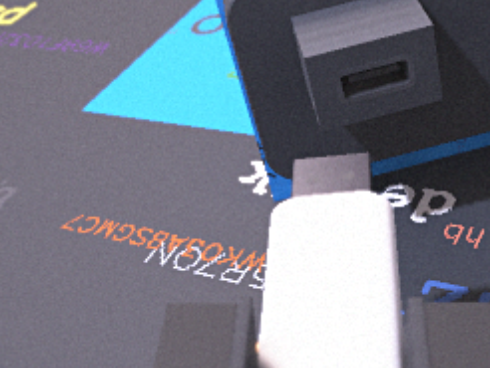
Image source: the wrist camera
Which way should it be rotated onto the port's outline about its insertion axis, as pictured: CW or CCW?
CCW
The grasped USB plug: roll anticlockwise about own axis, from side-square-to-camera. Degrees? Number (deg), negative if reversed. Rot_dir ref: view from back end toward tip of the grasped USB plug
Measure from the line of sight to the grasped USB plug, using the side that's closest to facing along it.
8
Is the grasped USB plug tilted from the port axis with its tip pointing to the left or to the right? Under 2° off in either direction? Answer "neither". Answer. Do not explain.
right
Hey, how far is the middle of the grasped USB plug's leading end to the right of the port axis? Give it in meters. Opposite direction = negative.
-0.0120
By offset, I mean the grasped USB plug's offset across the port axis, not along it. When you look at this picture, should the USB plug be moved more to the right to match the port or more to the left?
right
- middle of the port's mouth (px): [375, 79]
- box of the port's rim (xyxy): [340, 59, 410, 99]
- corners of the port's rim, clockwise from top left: [340, 76], [406, 59], [410, 82], [344, 99]
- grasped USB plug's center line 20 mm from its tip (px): [332, 254]
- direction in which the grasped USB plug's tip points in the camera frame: [0.02, -0.61, 0.79]
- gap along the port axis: 0.0249 m
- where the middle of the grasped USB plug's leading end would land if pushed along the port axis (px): [307, 88]
